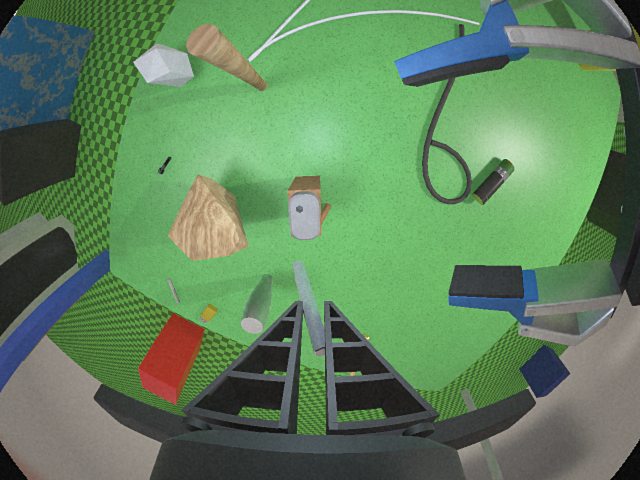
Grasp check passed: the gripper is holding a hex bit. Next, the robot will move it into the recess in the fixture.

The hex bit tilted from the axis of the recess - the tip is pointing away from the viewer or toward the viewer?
toward
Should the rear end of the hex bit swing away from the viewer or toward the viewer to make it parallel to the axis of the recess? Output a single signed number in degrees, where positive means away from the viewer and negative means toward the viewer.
-4.6
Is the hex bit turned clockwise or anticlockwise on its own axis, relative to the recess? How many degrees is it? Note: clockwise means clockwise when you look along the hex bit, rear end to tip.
Hard to tell from this view: somewhere between 29.0° clockwise and 4.0° anticlockwise. I'd look again from closer, or from another side.
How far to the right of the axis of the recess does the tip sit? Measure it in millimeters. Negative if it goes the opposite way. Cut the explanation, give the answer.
+5
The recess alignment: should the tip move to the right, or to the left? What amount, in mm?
5 mm left
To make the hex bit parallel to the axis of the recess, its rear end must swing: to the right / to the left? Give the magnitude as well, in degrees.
15.0° left
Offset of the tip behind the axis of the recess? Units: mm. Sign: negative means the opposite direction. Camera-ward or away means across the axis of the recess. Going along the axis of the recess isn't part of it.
-1
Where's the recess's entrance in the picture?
(299, 209)
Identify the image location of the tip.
(297, 264)
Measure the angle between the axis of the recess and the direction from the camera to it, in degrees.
18.0
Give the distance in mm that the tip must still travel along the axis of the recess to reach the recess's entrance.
Can't tell exactly at this size: about 77 to 97 mm. A closer look would settle it.
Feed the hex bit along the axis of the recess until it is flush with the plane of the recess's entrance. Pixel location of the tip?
(306, 209)
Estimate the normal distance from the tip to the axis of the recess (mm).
6
